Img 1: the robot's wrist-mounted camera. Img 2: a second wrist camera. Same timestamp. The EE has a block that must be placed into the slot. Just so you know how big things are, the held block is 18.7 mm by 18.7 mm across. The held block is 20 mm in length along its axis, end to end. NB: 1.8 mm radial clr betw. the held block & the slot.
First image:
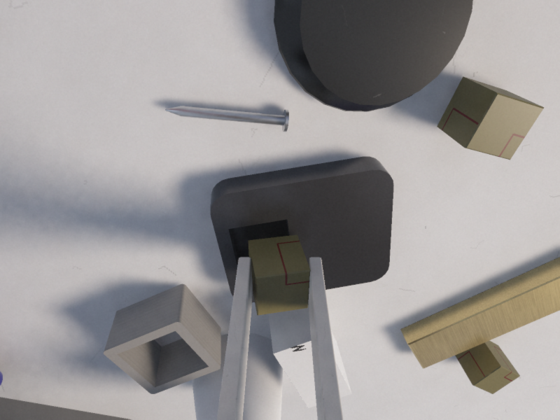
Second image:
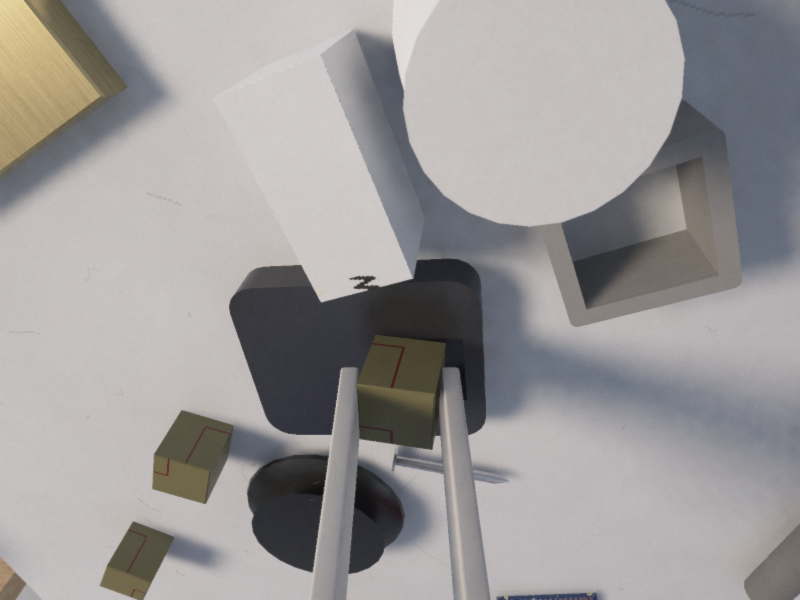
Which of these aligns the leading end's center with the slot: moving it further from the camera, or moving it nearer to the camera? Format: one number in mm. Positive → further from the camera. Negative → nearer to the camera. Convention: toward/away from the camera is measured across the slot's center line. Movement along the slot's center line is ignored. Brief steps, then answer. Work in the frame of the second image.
The second image: leading end at (410,365), slot at (424,370)
The first image: leading end at (272,255), slot at (262,247)
Let g be the gap along the axis, d the offset away from the second image's camera, and s the offset to the right in the second image
s ≈ -4.2 mm
In the second image it looks -0.9 mm out along the axis: 0.66 g + 0.75 d + 0.02 s = -0.9
In the first image it looks 3.9 mm out along the axis: 0.62 g - 0.77 d - 0.13 s = 3.9
Solving: g = 1.9 mm, d = -2.8 mm
Answer: 2.8

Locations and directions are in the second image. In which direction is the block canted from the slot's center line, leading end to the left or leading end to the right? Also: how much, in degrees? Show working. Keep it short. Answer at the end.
Leading end at (410,365)
20 mm back along its center line: (395,417)
If it were straight, that would be at (401,419)
The difference has a component of 5.8 px to the left
At about 4.12 px/mm, that's 5.8 / 4.12 = 1.4 mm
Its back end leans asin(1.4 / 20) = 4° that way, so its leading end points to the right
Answer: 4° right

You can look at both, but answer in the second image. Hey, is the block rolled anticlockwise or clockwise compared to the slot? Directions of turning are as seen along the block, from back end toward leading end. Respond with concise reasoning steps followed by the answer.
Across its leading end, its midline runs from (378,361) to (442,369)
Matched to the slot, that would run from (378,364) to (442,366)
So it's rolled about 7° clockwise
Answer: Clockwise

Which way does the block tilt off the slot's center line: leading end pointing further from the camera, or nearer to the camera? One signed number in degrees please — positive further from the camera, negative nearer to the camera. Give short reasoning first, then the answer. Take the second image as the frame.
Leading end at (410,365)
20 mm back along its center line: (395,417)
If it were straight, that would be at (401,419)
The difference has a component of 0.6 px nearer to the camera
At about 2.9 px/mm, that's 0.6 / 2.9 = 0.2 mm
Its back end leans asin(0.2 / 20) = 1° that way, so its leading end points further from the camera
Answer: 1
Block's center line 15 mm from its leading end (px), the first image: (280,282)
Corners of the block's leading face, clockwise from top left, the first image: (249,240), (295,235), (294,270), (251,275)
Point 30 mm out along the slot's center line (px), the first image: (269,304)
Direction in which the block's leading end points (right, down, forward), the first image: [-0.19, -0.55, 0.82]
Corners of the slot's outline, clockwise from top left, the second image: (380,339), (462,338), (466,399), (390,400)
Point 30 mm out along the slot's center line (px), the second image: (414,455)
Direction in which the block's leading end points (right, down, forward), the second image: [0.19, -0.53, 0.82]
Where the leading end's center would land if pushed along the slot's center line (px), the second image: (410,360)
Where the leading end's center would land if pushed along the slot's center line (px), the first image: (272,252)
